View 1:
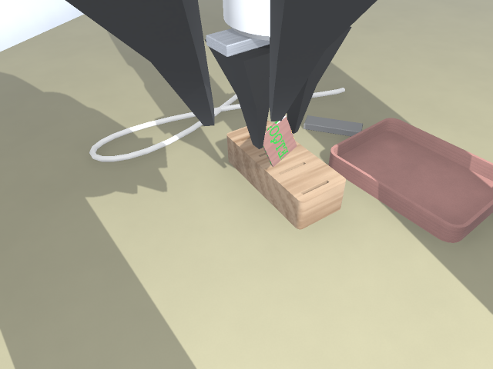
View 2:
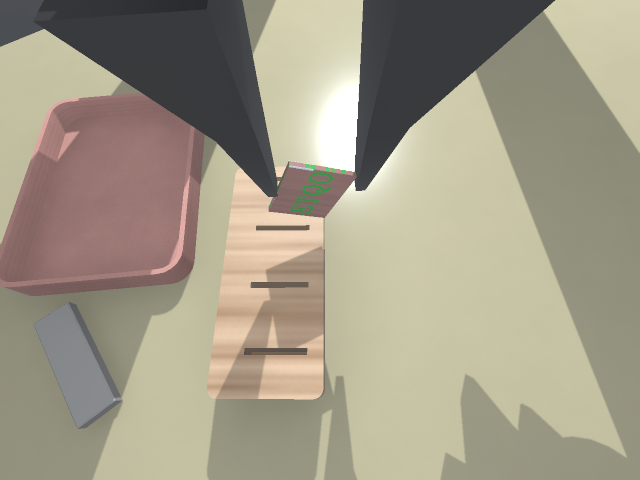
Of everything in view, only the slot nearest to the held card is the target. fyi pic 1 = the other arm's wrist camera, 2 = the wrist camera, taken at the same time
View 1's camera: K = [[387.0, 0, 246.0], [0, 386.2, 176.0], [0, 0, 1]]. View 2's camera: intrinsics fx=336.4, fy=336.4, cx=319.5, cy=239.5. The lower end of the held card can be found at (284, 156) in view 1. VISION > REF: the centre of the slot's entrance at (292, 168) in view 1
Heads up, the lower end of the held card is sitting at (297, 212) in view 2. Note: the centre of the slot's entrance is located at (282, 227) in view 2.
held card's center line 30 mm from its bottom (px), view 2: (322, 172)
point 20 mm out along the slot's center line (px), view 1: (293, 146)
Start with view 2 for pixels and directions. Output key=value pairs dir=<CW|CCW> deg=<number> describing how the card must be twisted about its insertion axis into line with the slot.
dir=CW deg=4
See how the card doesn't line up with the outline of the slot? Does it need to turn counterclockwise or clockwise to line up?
clockwise
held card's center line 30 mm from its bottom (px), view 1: (272, 128)
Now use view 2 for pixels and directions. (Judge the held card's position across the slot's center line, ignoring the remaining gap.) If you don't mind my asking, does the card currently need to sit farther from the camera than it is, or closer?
farther
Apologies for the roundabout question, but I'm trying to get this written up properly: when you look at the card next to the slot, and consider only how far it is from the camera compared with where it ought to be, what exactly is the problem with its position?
It's too close to the camera
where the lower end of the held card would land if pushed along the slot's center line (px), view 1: (283, 171)
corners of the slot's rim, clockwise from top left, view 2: (256, 225), (309, 225), (309, 230), (255, 230)
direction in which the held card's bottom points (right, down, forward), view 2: [-0.34, 0.39, 0.86]
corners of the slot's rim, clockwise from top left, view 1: (278, 172), (303, 161), (305, 163), (280, 174)
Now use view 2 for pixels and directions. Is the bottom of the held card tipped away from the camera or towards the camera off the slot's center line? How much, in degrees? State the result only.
away, 6 degrees
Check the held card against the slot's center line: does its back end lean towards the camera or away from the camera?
towards
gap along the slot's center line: 14.4 mm
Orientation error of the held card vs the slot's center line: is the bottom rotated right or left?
left
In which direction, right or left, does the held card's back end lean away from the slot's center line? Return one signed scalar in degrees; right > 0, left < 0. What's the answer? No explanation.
21
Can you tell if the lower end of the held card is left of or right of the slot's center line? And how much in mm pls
right, 7.5 mm
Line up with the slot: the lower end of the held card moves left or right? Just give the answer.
left
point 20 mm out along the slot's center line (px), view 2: (276, 205)
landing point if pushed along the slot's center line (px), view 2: (300, 228)
